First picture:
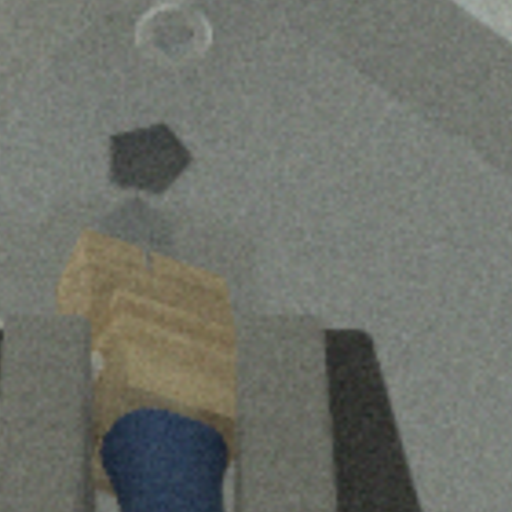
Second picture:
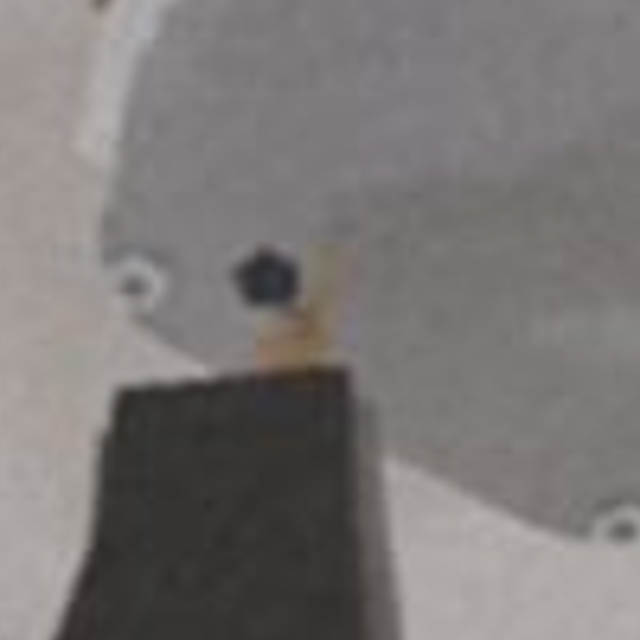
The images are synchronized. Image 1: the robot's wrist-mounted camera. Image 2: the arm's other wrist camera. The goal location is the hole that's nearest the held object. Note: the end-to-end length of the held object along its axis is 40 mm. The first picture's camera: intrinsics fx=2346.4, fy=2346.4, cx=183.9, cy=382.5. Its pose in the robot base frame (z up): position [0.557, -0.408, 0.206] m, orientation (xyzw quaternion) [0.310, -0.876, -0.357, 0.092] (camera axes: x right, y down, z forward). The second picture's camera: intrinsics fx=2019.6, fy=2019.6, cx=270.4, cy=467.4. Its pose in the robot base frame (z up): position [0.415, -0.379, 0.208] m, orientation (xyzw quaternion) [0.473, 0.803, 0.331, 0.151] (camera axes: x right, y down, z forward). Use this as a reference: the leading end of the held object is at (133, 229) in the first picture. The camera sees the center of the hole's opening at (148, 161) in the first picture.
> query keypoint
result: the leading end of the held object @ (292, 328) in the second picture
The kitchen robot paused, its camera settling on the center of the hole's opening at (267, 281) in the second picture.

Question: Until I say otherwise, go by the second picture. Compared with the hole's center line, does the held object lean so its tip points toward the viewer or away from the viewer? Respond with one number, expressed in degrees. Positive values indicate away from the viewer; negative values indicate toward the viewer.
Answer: 3
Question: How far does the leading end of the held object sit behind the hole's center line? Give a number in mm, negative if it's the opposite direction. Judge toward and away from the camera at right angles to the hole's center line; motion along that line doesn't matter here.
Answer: 0.8
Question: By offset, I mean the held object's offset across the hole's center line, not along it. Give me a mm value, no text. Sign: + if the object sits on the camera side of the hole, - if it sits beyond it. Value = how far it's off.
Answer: -0.8
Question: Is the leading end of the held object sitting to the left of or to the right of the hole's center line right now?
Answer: Right
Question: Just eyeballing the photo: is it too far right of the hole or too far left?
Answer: It's too far right.
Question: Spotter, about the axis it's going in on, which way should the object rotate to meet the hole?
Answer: Clockwise
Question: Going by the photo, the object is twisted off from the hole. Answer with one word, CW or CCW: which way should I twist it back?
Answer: CW
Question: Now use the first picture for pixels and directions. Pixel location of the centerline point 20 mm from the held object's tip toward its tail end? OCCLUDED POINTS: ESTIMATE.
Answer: (153, 379)
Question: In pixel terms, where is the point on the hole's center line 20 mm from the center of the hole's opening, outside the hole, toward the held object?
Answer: (149, 321)
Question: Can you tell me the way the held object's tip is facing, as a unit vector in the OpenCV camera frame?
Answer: [-0.09, -0.55, 0.83]
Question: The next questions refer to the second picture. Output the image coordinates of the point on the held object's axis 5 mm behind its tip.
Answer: (285, 360)
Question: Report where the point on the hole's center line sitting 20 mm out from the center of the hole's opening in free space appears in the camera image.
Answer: (257, 424)
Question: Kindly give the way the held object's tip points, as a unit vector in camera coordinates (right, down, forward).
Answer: [0.12, -0.58, 0.81]
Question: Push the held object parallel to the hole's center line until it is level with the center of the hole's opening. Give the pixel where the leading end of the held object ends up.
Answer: (294, 290)
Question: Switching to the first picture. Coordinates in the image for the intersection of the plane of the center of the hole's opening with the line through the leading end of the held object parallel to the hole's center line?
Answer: (133, 186)
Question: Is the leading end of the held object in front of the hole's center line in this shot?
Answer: No
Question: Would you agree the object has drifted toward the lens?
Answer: No
